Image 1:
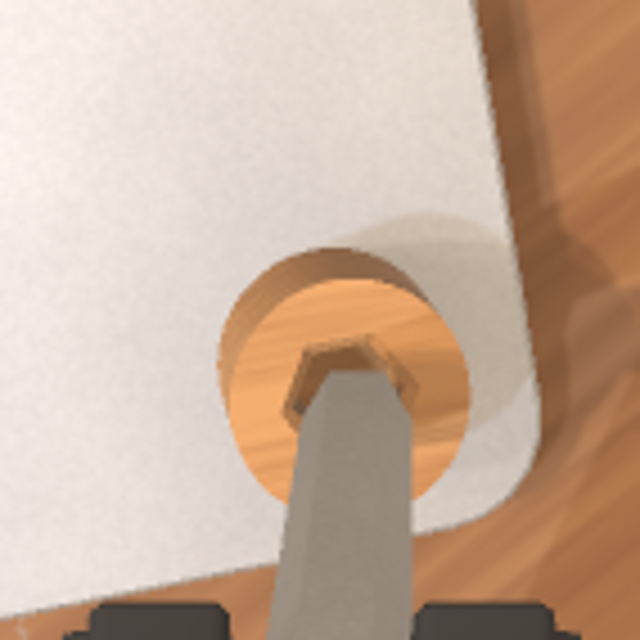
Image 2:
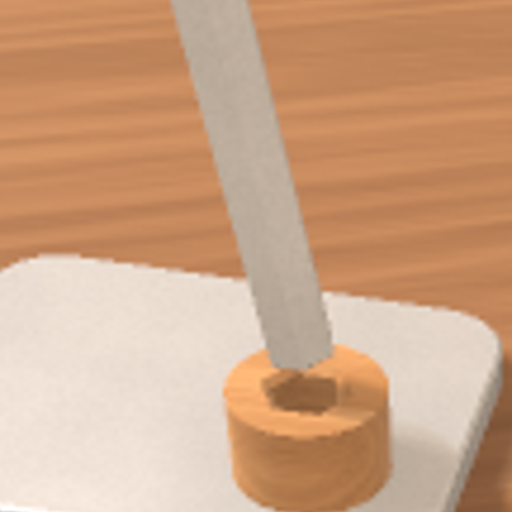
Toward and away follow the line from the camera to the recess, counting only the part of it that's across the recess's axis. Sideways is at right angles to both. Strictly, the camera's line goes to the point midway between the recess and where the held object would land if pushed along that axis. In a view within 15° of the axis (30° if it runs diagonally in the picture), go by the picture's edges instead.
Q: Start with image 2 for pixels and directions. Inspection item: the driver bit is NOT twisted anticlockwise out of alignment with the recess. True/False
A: True
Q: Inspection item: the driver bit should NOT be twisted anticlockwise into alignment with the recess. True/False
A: False
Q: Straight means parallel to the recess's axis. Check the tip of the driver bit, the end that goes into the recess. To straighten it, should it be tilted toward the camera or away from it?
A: Away from it
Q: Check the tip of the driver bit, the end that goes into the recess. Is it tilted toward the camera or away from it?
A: Toward the camera
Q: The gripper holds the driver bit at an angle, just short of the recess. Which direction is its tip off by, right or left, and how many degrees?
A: Right, 9.1 degrees
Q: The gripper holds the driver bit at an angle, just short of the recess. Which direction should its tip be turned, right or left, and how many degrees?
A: Left, 9.1 degrees
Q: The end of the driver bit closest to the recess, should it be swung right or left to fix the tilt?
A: It should be swung left.
